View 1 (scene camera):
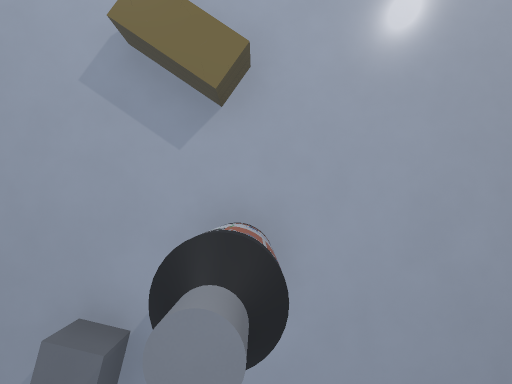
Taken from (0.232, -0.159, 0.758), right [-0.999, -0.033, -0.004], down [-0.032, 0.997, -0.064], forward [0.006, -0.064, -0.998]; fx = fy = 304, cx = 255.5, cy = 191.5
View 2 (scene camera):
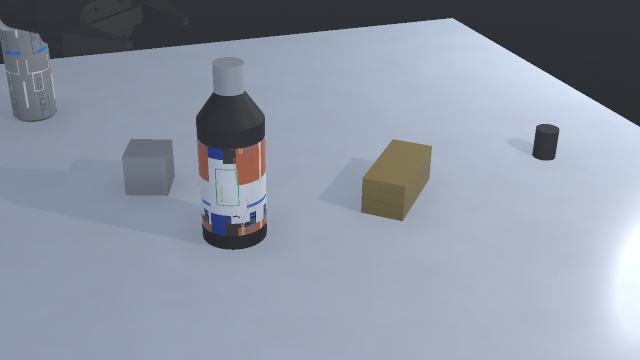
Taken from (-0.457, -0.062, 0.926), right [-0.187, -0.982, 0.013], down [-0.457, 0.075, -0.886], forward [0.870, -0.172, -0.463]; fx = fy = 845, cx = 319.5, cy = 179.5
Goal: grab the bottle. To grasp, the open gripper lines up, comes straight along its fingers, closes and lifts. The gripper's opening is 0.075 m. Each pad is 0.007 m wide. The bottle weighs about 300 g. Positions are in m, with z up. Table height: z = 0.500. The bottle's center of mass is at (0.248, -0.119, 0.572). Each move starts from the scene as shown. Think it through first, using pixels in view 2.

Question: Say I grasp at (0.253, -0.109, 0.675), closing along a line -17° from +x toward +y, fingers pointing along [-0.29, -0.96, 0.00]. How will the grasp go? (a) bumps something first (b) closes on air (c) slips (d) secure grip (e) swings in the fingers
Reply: Open fingertips: (206, 74) and (225, 46)
Their height above the table: 0.175 m
Way in: clear.
The fingers overlap it by 0.003 m from their tips.
They meet a corner or a slope.
That's too steep for friction to hold.
Answer: c

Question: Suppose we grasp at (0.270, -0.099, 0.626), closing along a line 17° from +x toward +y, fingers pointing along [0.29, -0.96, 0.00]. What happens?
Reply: Open fingertips: (192, 91) and (221, 119)
Their height above the table: 0.126 m
Way in: a finger hits the bottle at (205, 126).
Answer: A finger hits the bottle on the way in.
